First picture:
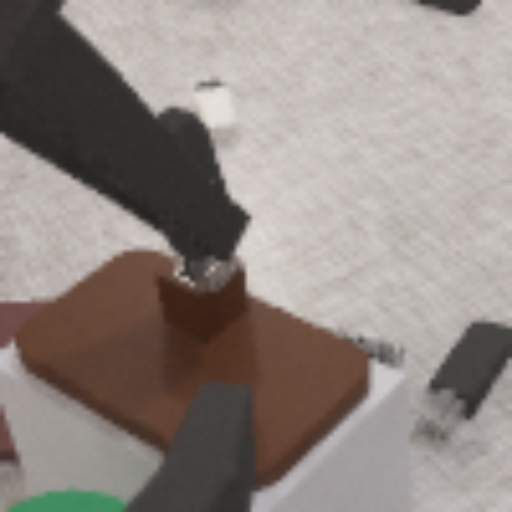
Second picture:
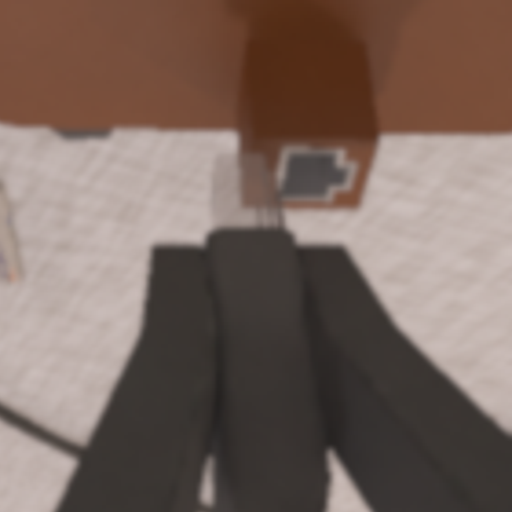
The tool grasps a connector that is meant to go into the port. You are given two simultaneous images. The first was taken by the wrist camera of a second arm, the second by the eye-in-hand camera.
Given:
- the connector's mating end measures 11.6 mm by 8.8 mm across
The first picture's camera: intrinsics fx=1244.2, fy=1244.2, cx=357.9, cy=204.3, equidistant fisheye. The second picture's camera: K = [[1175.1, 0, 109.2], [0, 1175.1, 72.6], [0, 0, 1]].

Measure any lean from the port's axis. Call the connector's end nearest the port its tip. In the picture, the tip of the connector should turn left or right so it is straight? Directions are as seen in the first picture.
left
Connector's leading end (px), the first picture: (218, 276)
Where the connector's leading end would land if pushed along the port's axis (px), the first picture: (220, 285)
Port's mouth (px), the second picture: (307, 175)
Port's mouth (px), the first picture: (198, 267)
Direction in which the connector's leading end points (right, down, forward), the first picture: [0.17, 0.73, 0.66]
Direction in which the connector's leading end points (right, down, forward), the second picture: [0.00, -0.67, 0.74]
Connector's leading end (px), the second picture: (236, 181)
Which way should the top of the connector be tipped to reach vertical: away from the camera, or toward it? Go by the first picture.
away
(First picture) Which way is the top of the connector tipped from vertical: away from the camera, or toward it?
toward
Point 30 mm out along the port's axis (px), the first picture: (184, 178)
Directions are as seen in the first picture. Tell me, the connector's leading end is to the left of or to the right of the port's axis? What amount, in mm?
5.0 mm right
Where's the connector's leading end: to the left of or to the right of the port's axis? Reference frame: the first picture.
Right
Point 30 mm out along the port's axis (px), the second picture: (327, 375)
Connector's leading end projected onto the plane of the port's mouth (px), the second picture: (235, 163)
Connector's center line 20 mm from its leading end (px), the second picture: (249, 298)
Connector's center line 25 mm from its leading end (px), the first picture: (195, 210)
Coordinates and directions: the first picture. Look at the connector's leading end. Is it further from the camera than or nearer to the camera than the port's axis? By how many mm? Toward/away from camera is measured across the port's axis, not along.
9.6 mm nearer
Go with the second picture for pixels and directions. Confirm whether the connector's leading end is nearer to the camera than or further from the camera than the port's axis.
Nearer
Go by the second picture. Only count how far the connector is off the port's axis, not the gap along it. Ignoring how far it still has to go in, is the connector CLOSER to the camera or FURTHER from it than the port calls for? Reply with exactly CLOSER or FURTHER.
CLOSER
